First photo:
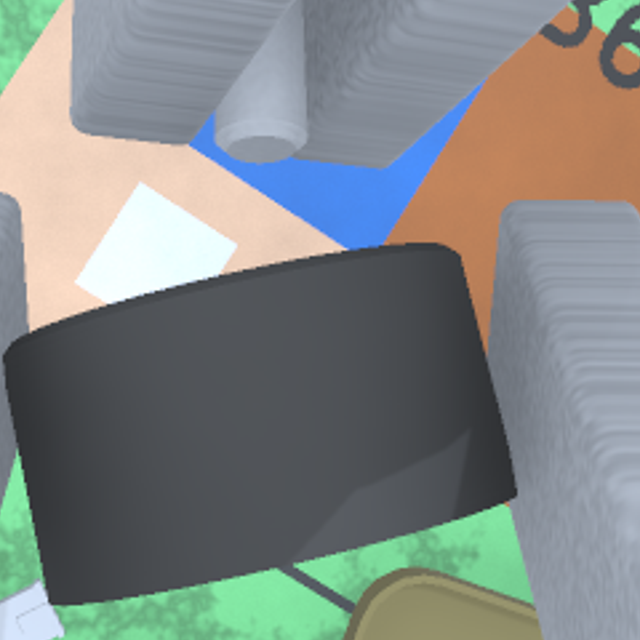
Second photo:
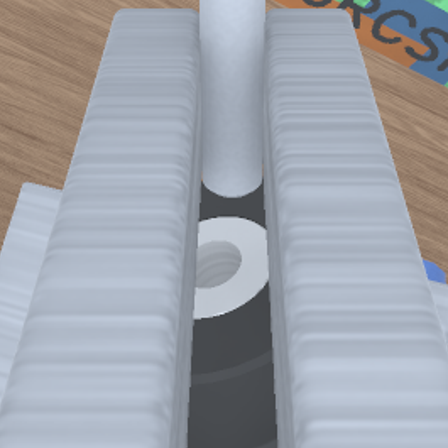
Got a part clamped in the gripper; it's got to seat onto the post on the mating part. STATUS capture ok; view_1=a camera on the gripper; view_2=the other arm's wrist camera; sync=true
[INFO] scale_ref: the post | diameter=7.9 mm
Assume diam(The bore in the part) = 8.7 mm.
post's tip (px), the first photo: (261, 149)
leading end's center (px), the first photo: (230, 300)
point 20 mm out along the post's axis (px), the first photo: (267, 381)
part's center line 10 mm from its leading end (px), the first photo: (258, 423)
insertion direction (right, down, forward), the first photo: [-0.03, -0.94, 0.35]
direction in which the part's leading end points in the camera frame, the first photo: [-0.22, -0.96, 0.15]
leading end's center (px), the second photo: (211, 263)
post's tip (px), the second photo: (232, 184)
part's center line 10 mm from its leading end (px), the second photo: (229, 310)
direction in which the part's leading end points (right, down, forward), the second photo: [-0.25, -0.81, -0.52]
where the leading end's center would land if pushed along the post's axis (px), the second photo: (210, 183)
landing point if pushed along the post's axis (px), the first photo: (227, 147)
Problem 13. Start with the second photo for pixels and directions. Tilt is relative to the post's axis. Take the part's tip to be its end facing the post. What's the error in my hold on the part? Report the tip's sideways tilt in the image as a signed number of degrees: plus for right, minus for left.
-15°
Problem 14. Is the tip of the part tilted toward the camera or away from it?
toward
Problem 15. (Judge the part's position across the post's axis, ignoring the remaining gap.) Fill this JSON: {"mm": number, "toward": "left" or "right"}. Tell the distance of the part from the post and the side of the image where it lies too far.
{"mm": 2.9, "toward": "left"}
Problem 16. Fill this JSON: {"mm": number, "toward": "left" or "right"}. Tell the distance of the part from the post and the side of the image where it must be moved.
{"mm": 2.9, "toward": "right"}
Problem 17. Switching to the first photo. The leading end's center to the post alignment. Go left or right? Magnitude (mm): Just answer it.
right, 2.8 mm
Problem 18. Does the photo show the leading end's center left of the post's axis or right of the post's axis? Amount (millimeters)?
left, 2.8 mm
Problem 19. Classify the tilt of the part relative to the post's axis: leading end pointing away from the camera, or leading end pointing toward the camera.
toward
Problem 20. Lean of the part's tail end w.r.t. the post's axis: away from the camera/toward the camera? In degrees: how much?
away, 11 deg
